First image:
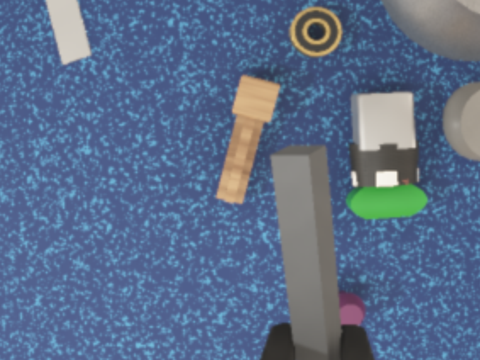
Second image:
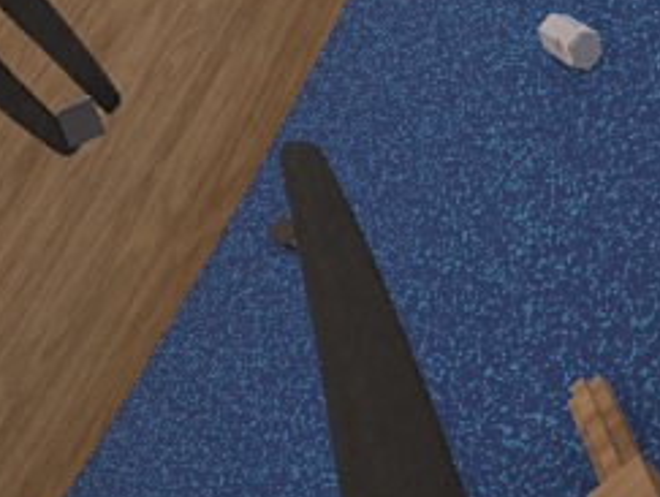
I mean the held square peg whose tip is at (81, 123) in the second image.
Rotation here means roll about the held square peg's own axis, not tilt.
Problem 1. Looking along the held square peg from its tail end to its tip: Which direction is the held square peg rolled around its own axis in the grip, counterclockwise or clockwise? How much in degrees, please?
23° counterclockwise

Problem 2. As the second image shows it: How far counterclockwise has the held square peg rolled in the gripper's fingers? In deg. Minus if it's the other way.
-23

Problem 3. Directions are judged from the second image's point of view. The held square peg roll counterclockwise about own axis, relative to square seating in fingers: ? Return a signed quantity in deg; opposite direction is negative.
-23

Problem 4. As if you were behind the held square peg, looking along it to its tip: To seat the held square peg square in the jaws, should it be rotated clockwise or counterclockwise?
clockwise
